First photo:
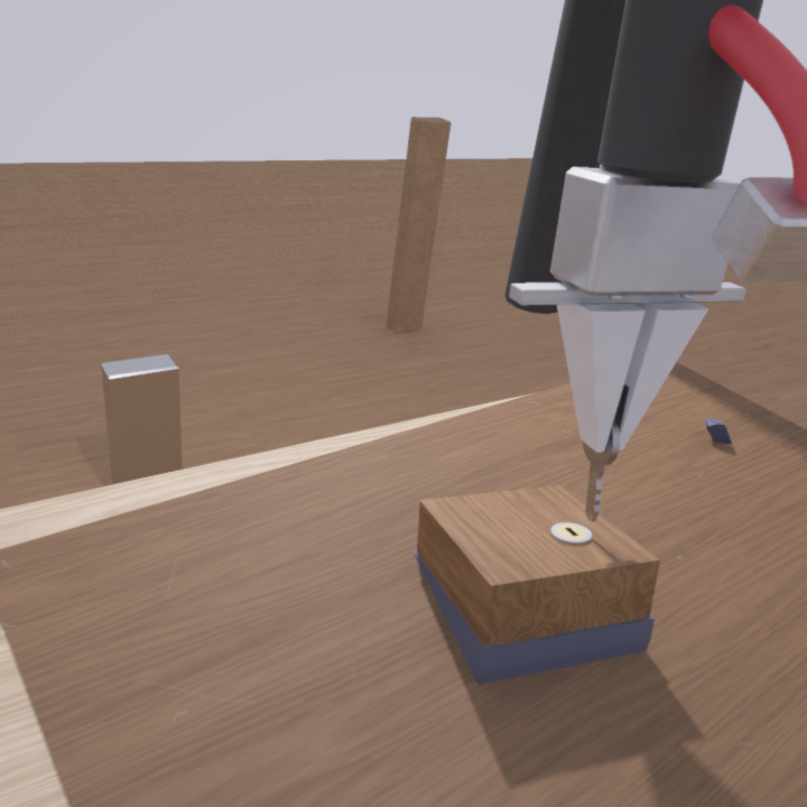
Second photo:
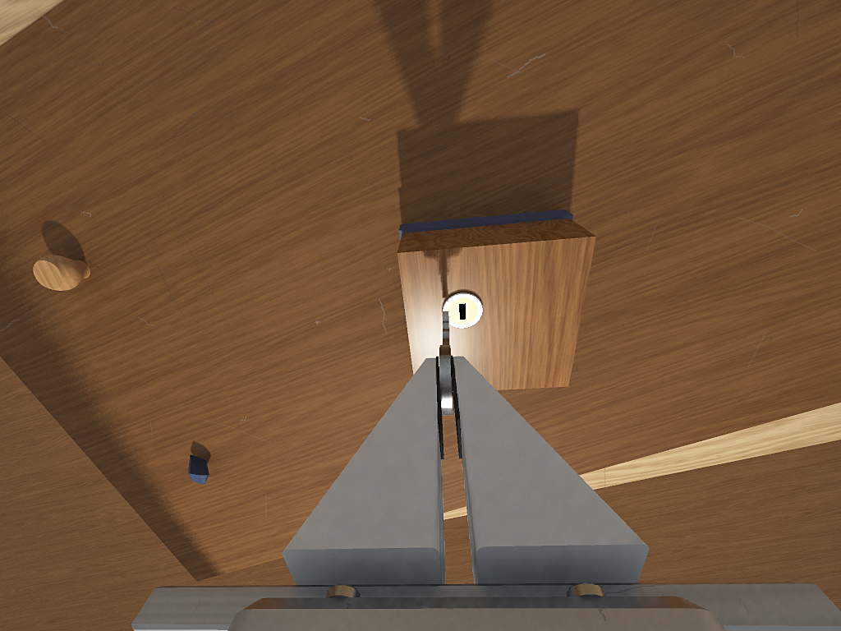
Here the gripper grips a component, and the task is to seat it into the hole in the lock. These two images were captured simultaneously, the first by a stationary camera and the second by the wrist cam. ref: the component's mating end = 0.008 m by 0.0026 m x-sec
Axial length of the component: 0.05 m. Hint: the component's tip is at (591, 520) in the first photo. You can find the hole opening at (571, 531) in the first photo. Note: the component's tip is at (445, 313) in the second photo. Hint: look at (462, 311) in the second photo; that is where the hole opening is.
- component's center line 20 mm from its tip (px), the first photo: (596, 478)
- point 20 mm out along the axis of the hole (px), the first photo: (576, 492)
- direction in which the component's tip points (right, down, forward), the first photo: [-0.05, 0.98, 0.20]
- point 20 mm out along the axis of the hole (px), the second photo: (467, 335)
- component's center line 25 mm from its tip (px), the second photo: (446, 353)
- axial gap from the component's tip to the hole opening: 6 mm
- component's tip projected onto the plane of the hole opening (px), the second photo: (445, 306)
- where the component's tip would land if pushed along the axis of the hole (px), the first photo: (590, 533)
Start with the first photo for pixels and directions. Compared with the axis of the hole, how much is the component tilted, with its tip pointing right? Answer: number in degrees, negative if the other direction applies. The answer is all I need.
2
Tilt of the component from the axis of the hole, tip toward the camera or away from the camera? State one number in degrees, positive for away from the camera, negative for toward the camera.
-7
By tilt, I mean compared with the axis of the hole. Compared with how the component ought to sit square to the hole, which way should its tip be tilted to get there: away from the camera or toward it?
Away from the camera
